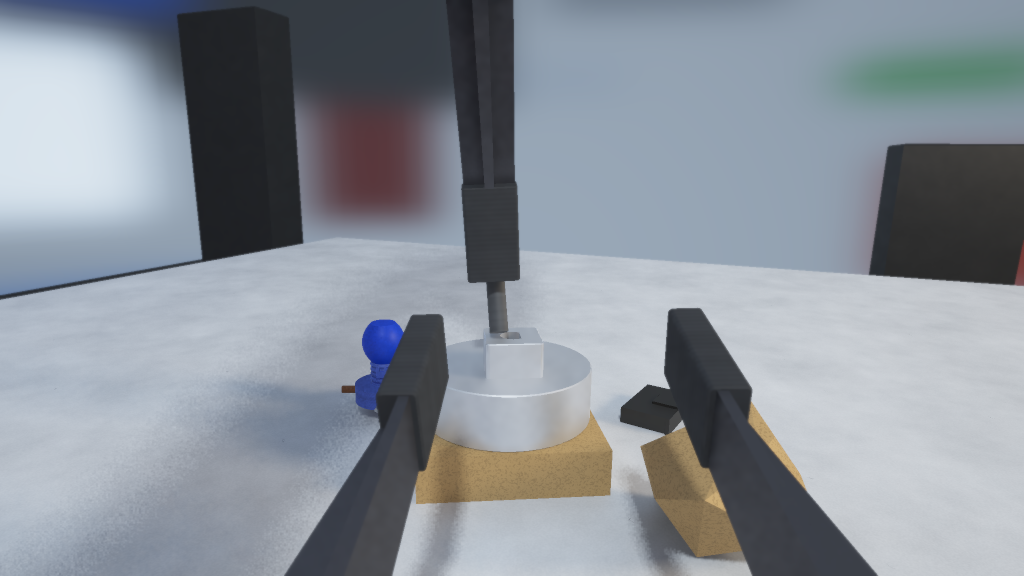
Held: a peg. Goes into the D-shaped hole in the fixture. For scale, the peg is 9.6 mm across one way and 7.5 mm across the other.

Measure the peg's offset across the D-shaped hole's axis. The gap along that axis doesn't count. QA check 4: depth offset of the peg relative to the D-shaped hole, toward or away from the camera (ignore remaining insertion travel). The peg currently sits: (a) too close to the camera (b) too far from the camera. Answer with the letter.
a

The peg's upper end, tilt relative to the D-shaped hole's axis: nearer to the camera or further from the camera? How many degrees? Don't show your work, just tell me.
Further, 21°

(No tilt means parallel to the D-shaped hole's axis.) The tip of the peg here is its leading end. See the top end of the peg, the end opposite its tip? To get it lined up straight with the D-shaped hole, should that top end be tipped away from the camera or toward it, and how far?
Toward the camera, 21 degrees.

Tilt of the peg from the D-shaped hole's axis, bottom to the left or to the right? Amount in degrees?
Right, 5°

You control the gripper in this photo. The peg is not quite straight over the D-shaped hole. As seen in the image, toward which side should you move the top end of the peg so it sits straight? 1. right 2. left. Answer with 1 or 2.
1

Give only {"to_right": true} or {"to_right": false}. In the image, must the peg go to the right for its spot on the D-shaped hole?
{"to_right": true}

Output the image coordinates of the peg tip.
[500, 332]

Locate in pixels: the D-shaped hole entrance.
[512, 335]

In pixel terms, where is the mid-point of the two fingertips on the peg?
[493, 265]

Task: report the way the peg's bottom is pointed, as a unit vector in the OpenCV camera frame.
[0.08, 0.99, -0.15]

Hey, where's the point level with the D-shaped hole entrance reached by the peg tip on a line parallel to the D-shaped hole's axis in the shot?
[500, 338]

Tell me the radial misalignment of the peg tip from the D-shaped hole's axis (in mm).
6.9 mm
